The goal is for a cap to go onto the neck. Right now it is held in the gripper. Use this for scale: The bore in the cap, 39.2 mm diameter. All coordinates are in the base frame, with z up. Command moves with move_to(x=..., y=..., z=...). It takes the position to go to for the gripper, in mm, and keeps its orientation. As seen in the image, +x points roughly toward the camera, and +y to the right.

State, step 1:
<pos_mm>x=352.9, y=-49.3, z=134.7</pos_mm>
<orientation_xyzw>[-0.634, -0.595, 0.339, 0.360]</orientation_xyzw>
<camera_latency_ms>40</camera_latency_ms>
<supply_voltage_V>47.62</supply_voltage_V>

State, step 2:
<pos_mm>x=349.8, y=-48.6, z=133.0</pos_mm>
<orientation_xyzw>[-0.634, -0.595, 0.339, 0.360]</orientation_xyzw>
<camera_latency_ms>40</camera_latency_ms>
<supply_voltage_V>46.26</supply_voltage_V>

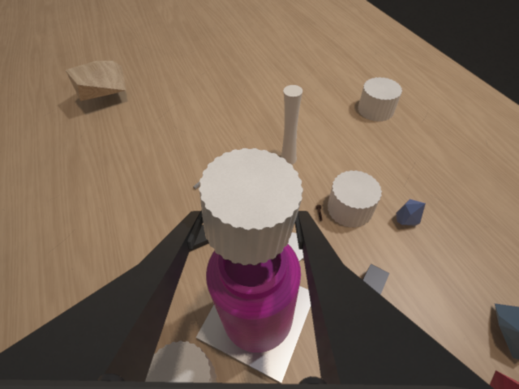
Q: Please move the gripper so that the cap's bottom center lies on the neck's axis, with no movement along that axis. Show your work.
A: Now at x=349.8, y=-48.6, z=133.0
Move by x=7.8, y=0.7, z=0.0
x: 349.8 + 7.8 = 357.6
y: -48.6 + 0.7 = -47.9
z: 133.0 + 0.0 = 133.0
=> move_to(x=357.6, y=-47.9, z=133.0)

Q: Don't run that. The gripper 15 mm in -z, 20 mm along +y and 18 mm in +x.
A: move_to(x=367.8, y=-28.6, z=118.0)
